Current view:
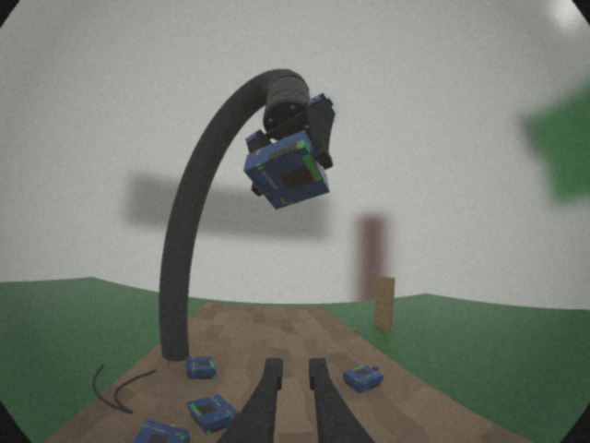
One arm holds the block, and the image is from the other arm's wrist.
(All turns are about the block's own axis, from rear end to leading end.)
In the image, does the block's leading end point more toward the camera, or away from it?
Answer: toward
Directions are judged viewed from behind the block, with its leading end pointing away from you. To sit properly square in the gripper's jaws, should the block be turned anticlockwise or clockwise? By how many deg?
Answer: clockwise, 8 degrees
